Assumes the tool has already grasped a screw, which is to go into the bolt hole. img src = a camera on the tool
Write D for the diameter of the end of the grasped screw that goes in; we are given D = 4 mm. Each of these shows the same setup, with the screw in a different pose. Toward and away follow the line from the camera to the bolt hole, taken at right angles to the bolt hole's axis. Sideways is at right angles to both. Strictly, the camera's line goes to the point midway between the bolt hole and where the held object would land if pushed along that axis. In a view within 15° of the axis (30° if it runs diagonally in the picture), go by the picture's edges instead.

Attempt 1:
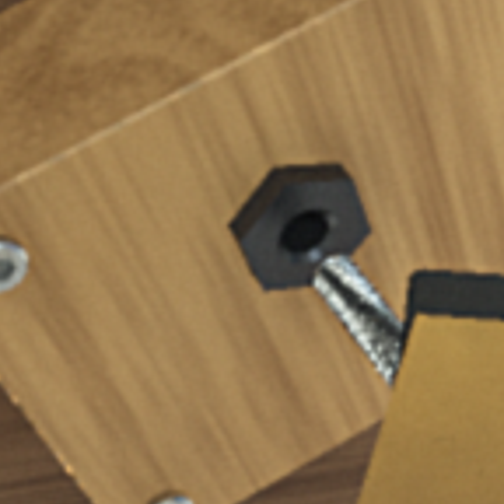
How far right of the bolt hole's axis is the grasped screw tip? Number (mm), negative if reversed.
-0.1
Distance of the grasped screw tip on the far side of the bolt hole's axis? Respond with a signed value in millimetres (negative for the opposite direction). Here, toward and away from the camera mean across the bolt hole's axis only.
0.2
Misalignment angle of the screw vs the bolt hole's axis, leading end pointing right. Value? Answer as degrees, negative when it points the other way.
-1
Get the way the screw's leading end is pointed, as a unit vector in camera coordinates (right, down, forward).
[-0.51, -0.67, 0.54]

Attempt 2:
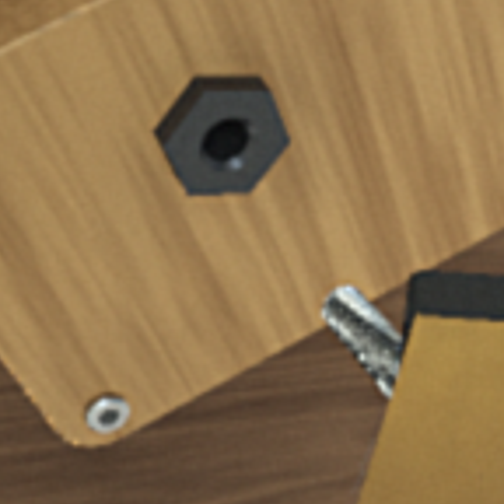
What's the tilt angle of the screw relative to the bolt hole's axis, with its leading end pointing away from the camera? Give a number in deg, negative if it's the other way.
9
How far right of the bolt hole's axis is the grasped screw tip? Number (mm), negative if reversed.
0.1
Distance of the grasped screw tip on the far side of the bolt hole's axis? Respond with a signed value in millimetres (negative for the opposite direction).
3.8
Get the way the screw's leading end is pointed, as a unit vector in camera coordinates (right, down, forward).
[-0.48, -0.58, 0.66]

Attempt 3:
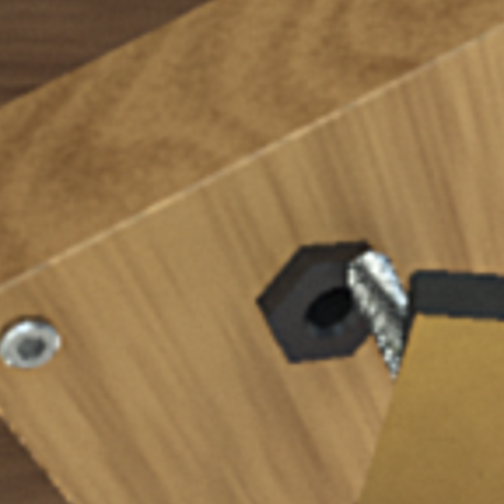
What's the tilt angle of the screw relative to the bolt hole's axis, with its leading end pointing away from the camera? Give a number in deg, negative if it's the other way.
7
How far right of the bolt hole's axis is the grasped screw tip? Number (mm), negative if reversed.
4.6
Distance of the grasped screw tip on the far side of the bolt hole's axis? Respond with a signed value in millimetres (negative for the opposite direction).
-2.2
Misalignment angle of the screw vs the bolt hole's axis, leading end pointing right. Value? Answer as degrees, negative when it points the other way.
7
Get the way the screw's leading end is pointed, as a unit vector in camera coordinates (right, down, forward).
[-0.32, -0.70, 0.63]

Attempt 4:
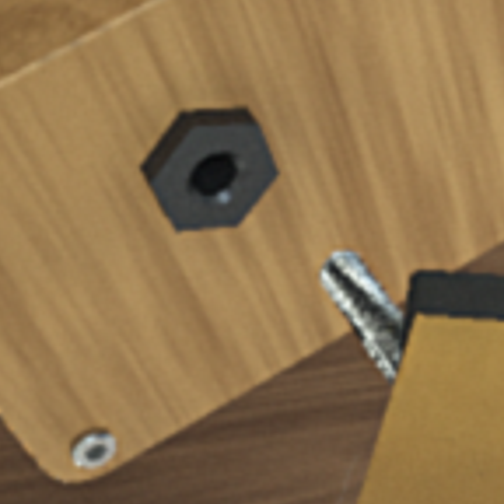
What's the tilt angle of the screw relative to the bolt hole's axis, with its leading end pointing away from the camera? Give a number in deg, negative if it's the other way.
2
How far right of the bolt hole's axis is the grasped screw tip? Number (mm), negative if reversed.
3.9
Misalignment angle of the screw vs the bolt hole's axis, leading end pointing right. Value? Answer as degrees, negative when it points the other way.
1
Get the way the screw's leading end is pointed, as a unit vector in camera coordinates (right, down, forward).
[-0.48, -0.70, 0.54]

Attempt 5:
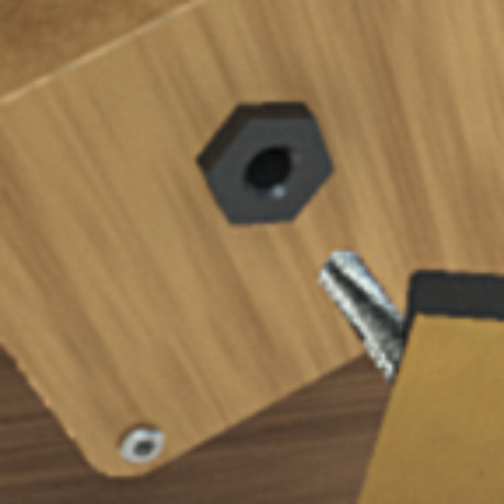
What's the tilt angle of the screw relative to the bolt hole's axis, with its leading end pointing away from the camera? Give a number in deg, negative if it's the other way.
0
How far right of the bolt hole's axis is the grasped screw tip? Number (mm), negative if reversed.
0.0
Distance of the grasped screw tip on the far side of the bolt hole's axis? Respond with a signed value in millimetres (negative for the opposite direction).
0.0
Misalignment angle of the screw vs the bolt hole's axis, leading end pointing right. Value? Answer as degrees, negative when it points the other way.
0
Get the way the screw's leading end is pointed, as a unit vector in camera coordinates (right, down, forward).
[-0.48, -0.70, 0.54]

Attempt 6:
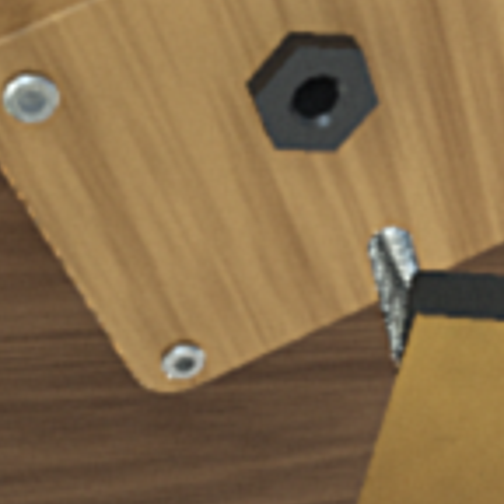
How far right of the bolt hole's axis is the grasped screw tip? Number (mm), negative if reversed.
-1.0
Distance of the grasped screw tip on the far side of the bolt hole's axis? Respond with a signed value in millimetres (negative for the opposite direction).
-0.7
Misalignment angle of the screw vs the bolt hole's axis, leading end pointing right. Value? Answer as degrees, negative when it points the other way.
11
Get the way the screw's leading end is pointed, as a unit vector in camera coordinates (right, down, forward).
[-0.21, -0.78, 0.58]
